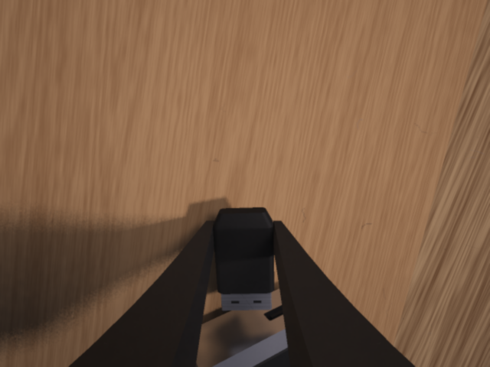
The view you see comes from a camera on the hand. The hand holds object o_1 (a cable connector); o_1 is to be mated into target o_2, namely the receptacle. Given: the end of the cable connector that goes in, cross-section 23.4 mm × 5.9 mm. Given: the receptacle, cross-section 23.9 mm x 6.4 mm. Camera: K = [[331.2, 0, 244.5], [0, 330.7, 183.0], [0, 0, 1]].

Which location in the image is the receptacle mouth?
(286, 307)

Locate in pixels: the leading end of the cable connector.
(246, 306)

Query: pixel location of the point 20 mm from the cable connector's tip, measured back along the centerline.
(245, 269)

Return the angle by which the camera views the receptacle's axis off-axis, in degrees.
51°

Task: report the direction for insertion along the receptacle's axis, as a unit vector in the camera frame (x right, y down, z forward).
[0.14, 0.94, 0.31]

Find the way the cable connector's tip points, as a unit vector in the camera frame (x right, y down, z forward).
[0.04, 0.96, 0.27]

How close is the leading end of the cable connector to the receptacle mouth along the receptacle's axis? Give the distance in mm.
10.3 mm

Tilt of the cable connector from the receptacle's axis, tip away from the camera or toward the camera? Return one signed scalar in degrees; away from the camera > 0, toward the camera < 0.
-2

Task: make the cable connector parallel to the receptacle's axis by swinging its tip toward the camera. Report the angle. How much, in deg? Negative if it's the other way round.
-2

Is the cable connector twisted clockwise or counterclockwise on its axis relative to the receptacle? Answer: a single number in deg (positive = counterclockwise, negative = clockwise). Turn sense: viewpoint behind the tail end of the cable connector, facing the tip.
-28

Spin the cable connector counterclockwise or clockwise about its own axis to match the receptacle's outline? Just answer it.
counterclockwise

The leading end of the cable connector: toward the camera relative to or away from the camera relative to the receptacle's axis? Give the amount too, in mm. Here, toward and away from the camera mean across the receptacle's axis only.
toward, 7.8 mm

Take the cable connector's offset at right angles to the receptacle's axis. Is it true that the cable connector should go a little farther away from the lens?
Yes
